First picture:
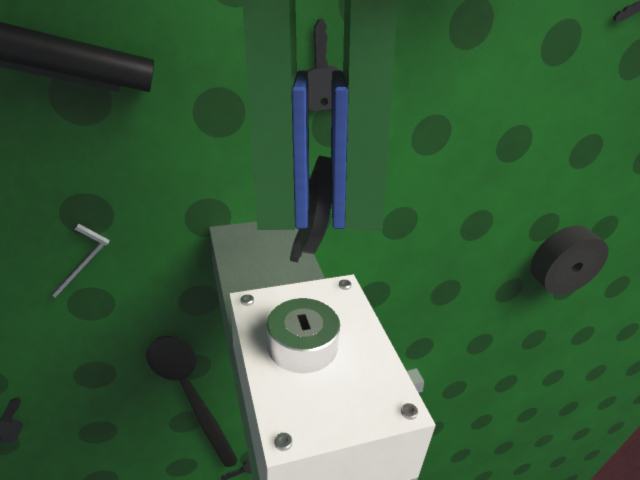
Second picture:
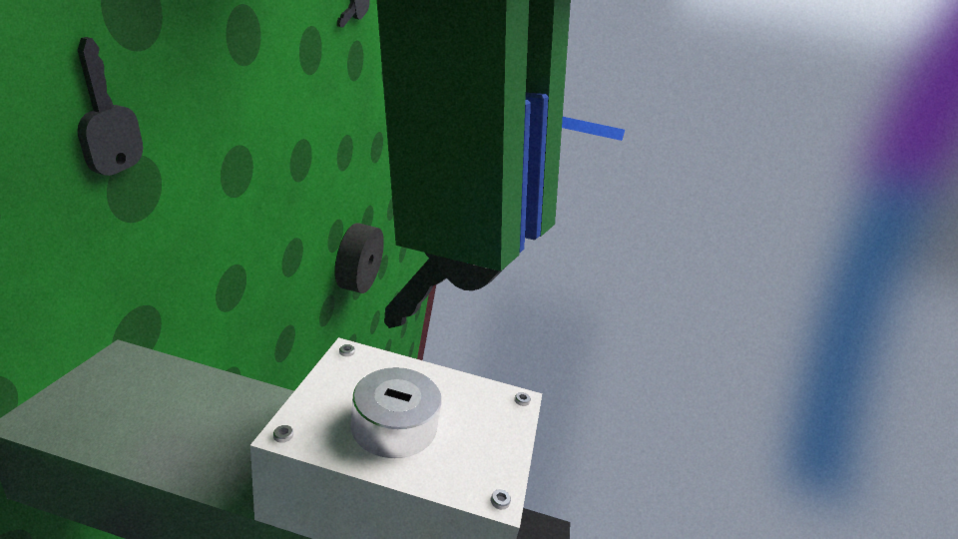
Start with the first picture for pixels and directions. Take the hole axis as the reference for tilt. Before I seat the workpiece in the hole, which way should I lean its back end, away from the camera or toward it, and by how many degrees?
Away from the camera, by 28 degrees.
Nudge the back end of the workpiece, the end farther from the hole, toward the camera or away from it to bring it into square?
Away from it
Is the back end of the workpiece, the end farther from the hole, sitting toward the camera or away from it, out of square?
Toward the camera
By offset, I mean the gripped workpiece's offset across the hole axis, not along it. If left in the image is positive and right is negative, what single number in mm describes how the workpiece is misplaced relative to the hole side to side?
+3.9 mm
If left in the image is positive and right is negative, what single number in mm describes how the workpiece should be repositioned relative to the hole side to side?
-3.9 mm
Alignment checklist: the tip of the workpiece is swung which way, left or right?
left
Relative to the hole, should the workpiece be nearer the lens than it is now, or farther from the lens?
Nearer
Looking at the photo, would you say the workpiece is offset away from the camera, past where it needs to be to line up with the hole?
Yes
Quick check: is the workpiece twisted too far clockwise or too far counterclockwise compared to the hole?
clockwise
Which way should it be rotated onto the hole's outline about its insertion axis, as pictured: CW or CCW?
CCW
